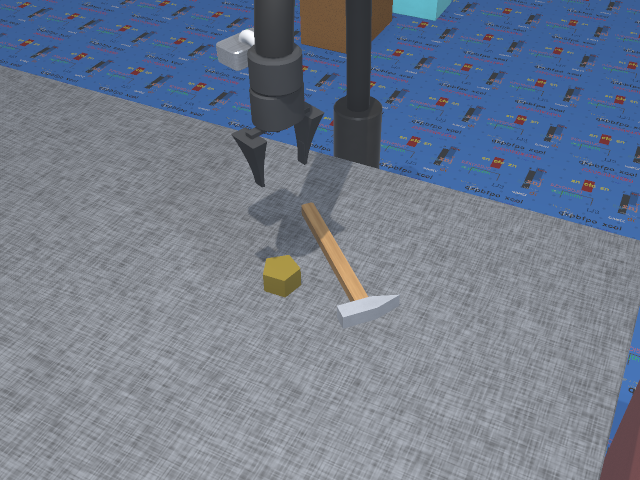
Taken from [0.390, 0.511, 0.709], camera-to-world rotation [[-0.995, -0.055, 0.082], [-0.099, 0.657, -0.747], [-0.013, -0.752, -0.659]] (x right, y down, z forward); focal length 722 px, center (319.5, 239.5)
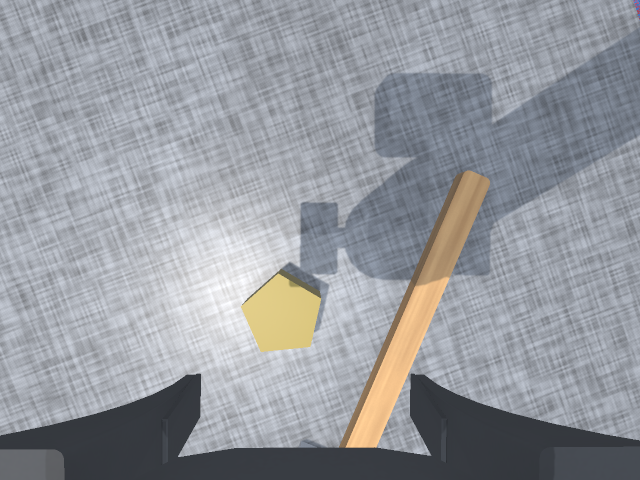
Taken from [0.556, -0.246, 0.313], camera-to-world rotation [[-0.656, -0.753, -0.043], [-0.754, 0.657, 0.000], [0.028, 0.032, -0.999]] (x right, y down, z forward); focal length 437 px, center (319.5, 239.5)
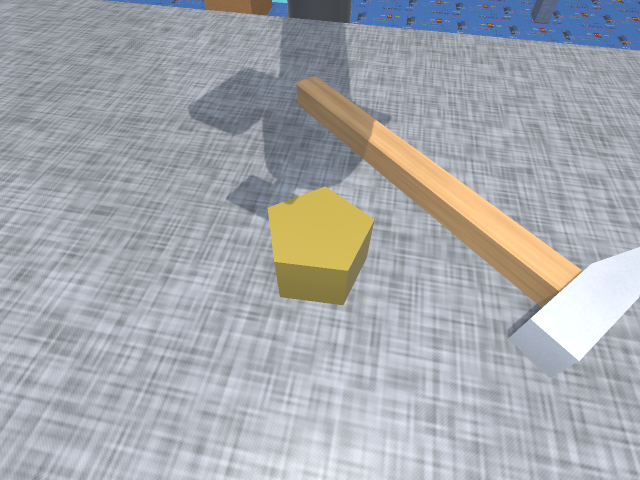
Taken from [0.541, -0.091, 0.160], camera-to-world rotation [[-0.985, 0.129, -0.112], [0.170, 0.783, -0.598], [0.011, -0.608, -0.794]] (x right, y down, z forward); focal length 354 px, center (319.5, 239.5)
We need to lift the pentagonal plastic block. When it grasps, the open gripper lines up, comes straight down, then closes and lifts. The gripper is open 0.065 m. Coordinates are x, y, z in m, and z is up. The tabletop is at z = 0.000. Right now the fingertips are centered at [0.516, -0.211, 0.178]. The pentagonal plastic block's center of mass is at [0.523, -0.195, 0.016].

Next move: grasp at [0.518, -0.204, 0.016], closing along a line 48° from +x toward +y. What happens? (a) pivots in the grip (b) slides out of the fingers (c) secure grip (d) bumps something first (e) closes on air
d
